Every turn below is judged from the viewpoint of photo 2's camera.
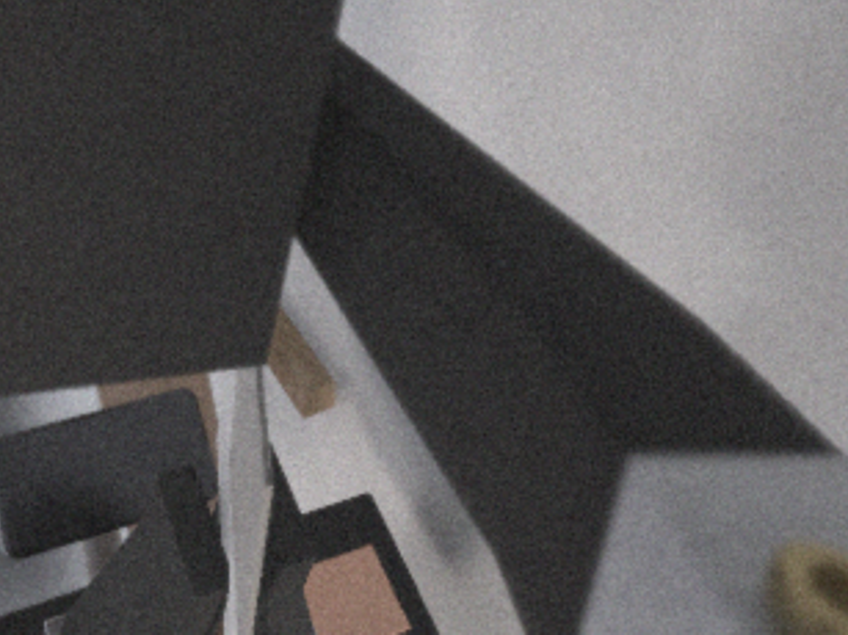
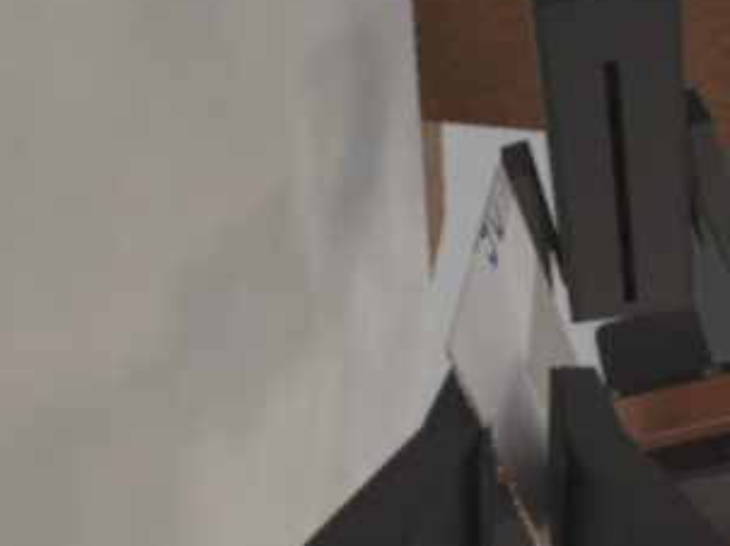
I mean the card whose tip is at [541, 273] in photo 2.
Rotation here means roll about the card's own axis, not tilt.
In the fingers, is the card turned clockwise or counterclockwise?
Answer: counterclockwise
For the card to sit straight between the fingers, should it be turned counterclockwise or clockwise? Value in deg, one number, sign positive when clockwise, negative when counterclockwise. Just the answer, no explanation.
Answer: +21
